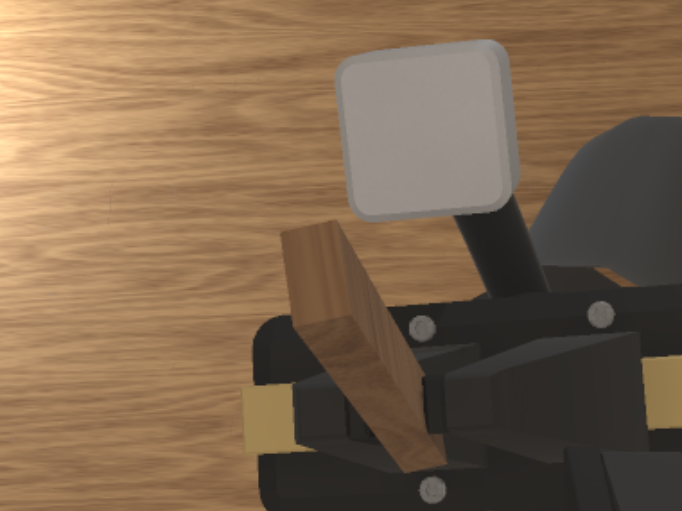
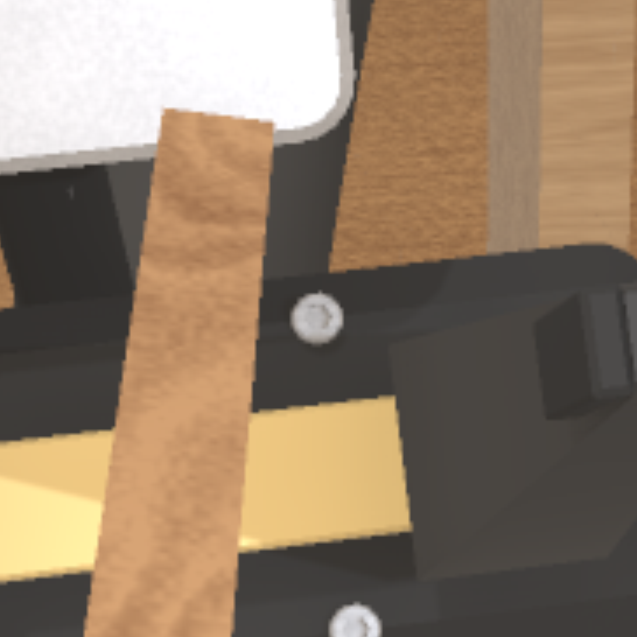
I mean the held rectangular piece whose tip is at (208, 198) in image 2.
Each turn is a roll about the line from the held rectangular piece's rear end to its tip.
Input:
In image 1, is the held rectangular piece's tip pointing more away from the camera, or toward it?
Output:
toward

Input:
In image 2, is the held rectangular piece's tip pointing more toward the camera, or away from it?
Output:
away

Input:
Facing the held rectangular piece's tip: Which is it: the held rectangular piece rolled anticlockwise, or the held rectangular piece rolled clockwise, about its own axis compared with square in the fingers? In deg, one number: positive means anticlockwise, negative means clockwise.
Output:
9

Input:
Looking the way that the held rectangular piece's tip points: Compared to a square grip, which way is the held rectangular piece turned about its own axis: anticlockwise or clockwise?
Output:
clockwise

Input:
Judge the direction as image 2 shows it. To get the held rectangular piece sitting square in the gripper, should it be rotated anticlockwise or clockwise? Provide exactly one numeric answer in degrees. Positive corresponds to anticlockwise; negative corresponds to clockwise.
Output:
9

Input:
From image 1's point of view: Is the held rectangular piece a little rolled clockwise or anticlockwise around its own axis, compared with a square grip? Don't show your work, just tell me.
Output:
anticlockwise
